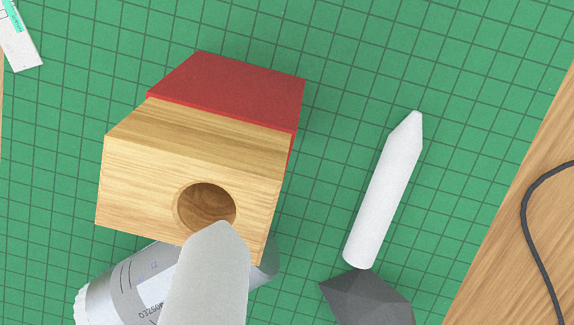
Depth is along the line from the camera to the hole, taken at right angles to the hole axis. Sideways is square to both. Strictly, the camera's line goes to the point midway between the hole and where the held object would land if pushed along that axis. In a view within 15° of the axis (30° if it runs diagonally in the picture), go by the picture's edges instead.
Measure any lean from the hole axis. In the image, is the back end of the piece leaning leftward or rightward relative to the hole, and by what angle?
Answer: Rightward, 4.4°
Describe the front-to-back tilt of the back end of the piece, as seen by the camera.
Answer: Leaning toward the camera
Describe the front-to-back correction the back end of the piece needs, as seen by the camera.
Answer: Leaning away from the camera
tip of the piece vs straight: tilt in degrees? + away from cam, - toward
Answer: +2.1°
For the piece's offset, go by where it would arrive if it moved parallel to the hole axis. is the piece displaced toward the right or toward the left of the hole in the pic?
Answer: toward the right
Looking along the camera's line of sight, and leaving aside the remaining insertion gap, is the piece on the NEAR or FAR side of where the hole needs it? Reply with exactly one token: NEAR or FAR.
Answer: NEAR
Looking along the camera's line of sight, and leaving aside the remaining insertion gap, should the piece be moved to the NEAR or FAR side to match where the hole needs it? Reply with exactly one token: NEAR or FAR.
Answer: FAR
